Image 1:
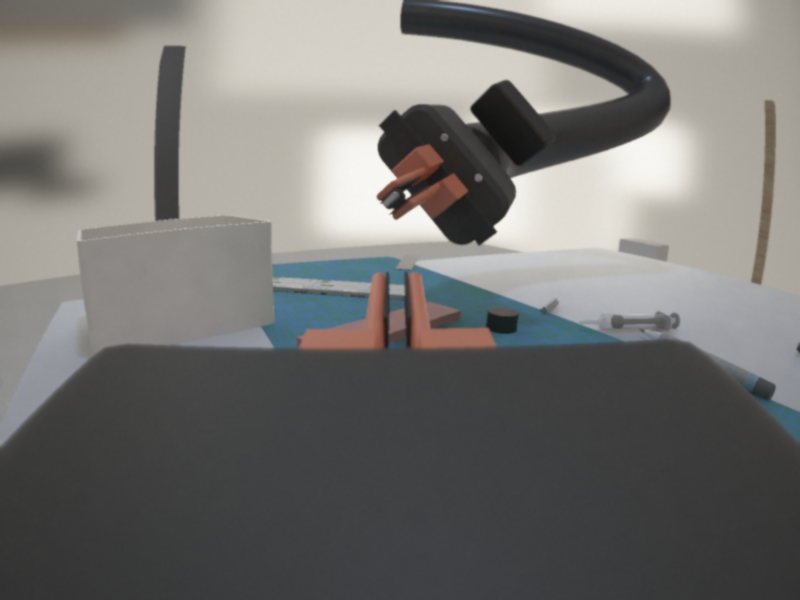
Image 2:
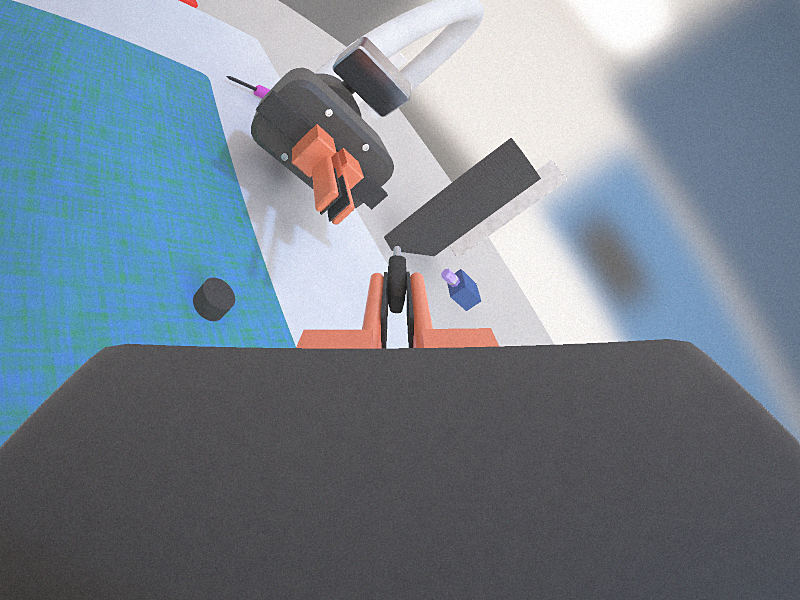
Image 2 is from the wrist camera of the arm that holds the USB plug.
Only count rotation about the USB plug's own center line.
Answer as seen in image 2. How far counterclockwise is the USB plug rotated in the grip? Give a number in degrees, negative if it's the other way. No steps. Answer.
-5
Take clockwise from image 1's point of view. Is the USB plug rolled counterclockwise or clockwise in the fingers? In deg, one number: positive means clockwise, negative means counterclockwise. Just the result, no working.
-5
